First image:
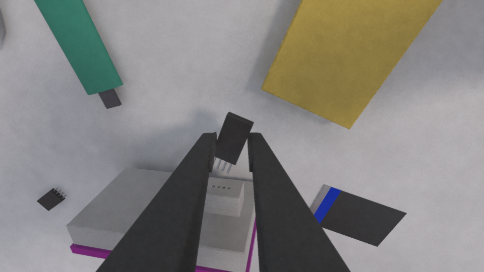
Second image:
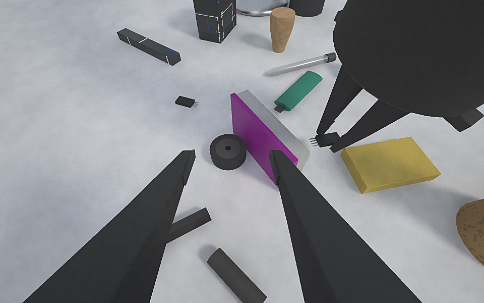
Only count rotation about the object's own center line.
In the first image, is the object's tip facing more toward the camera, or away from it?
Away
